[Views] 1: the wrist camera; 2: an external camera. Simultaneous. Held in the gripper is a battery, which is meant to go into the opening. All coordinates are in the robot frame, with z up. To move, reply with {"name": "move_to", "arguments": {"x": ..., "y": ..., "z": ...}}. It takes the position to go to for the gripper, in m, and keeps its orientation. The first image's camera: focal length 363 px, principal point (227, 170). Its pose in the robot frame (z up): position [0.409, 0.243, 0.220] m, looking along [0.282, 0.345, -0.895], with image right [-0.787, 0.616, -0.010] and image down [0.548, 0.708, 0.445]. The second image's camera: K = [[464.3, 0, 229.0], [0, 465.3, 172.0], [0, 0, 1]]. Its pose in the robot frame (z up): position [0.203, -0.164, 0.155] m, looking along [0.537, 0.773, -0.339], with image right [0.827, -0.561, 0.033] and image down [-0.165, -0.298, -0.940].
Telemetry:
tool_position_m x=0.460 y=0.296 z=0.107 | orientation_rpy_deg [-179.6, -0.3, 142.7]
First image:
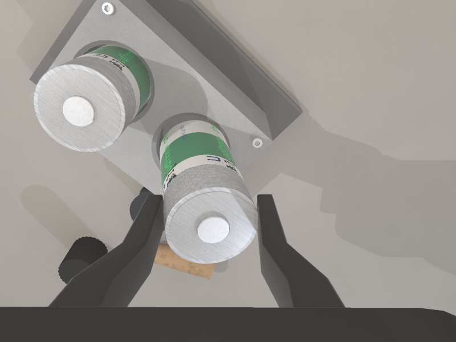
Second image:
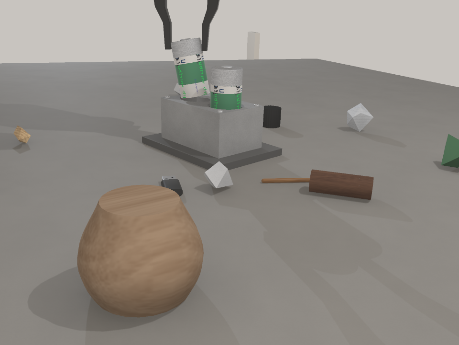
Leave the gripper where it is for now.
{"name": "move_to", "arguments": {"x": 0.460, "y": 0.296, "z": 0.107}}
